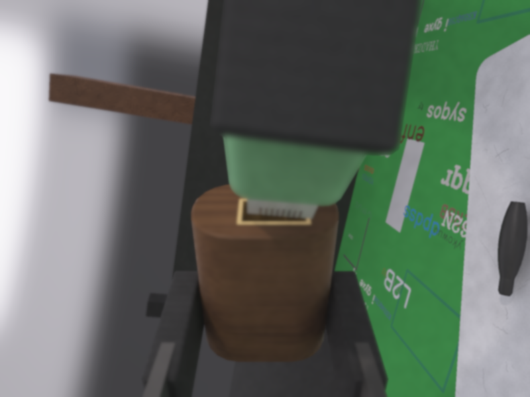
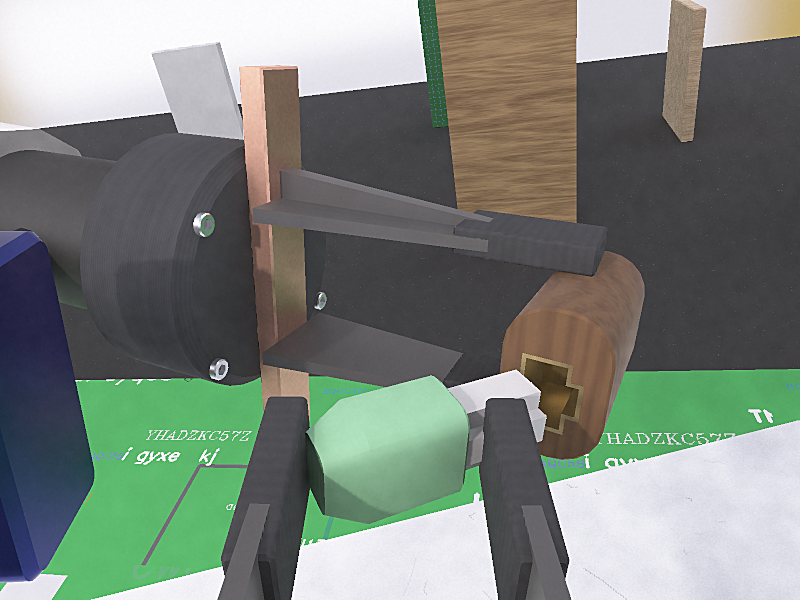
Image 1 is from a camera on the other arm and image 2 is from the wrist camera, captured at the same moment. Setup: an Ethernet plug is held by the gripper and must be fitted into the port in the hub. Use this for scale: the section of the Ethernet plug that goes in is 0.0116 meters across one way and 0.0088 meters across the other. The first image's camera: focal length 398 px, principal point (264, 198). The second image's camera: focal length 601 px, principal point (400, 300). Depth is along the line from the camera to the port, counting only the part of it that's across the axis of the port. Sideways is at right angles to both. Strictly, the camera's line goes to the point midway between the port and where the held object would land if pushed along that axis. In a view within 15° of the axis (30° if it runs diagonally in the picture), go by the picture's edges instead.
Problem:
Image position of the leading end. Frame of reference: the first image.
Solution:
(280, 199)
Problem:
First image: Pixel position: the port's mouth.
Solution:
(273, 211)
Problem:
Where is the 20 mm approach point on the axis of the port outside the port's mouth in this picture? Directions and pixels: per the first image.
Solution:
(274, 111)
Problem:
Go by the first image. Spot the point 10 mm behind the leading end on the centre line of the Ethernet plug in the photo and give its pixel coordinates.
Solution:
(285, 177)
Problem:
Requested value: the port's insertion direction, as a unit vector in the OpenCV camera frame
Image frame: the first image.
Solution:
[0.00, 0.84, 0.54]
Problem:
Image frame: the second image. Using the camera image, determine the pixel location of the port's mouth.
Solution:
(542, 394)
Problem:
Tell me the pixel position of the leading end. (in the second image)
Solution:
(524, 408)
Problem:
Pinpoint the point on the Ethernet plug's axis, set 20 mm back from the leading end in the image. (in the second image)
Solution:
(418, 441)
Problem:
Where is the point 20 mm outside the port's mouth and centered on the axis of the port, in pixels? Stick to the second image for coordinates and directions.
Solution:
(504, 459)
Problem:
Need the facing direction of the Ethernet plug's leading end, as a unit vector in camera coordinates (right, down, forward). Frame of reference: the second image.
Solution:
[0.90, -0.18, 0.40]
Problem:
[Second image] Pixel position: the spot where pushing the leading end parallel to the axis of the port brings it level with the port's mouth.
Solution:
(531, 397)
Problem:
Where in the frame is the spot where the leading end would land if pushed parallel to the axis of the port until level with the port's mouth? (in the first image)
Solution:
(280, 216)
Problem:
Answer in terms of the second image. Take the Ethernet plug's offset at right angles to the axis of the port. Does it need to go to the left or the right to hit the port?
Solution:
right
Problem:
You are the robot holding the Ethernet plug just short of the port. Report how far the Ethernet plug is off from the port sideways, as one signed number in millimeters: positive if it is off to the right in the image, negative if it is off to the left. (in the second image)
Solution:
-1 mm
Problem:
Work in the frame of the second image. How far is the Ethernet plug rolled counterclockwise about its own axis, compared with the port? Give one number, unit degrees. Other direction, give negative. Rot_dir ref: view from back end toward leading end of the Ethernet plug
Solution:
-4
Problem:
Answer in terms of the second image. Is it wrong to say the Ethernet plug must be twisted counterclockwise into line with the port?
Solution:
No
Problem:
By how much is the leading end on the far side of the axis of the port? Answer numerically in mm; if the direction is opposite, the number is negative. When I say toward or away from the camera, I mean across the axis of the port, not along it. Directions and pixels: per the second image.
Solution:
2
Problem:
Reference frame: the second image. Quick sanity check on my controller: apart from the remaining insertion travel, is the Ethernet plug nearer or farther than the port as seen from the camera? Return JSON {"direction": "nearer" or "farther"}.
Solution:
{"direction": "farther"}
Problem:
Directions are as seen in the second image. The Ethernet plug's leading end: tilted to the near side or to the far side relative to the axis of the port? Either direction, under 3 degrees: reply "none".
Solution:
Near side
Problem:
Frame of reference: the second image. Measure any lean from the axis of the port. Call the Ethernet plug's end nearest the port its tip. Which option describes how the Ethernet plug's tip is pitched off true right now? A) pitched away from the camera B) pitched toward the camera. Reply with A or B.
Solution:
B
